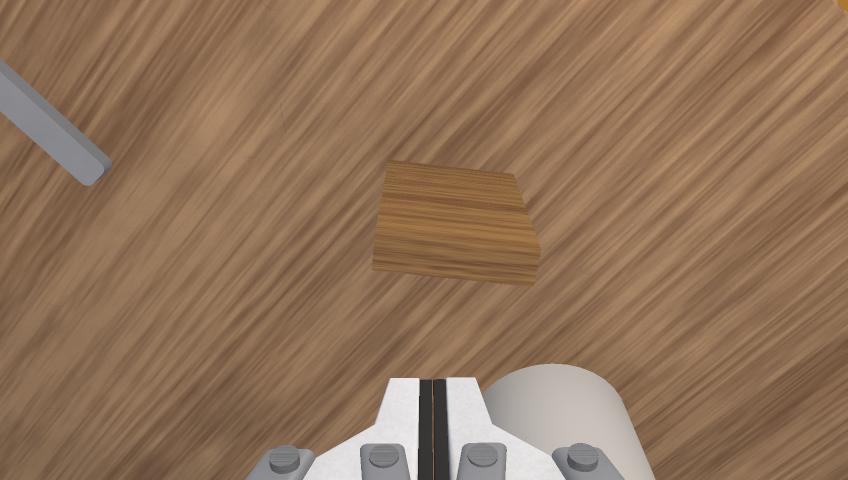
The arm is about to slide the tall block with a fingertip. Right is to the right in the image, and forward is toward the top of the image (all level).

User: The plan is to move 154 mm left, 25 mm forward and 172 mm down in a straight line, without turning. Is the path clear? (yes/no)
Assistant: yes
